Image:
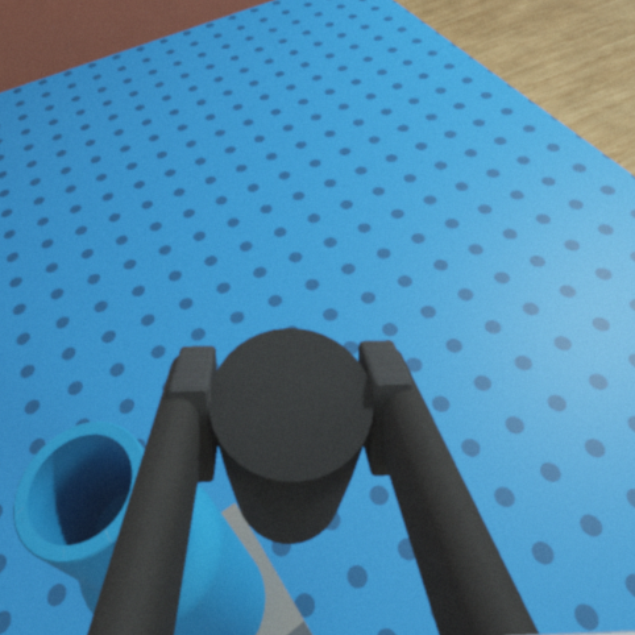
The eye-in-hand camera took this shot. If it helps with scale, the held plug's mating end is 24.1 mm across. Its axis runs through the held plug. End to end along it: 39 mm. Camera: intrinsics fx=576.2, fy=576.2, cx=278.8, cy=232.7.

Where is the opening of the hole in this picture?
[79, 486]

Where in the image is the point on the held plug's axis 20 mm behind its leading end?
[289, 446]

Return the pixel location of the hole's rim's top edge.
[91, 434]

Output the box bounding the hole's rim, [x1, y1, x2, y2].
[27, 434, 132, 545]

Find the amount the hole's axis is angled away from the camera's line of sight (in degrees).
31

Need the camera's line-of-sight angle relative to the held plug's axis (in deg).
19

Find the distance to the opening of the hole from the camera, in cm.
15.2 cm

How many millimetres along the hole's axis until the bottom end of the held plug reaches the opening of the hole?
8 mm

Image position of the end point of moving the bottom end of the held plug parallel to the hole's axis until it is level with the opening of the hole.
[293, 498]

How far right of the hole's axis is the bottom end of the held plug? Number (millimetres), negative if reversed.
+49

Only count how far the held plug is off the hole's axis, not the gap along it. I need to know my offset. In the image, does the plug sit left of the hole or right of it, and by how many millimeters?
Right of it, 49 mm

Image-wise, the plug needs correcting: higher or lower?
Higher

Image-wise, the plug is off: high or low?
Low

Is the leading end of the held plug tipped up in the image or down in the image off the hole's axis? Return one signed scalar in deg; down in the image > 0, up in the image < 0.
+1

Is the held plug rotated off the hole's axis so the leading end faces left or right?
left

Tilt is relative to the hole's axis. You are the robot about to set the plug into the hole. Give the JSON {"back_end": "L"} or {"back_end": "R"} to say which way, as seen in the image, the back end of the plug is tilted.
{"back_end": "R"}
